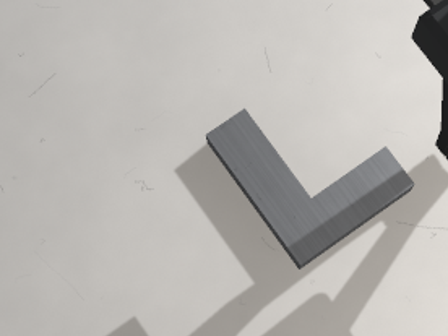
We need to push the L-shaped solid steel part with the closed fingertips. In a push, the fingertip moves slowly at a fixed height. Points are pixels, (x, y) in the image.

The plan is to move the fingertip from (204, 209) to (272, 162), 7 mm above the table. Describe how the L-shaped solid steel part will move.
It slides, and turns clockwise by about 20° (seen from above).
